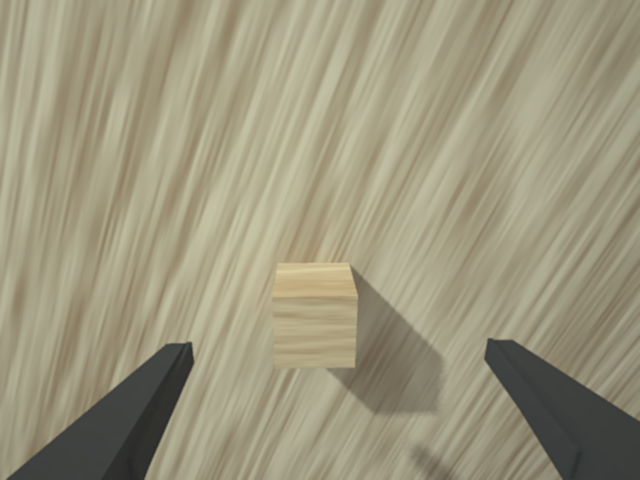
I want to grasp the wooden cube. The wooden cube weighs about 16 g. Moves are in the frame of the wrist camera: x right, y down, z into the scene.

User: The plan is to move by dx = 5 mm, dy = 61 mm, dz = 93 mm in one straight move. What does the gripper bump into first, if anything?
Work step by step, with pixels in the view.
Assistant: Path of the gripper's tip: [341, 350] to [340, 415]
Height above the table: 58 mm to -9 mm
After 97 mm, a finger hits the table at [425, 403].
Answer: The table
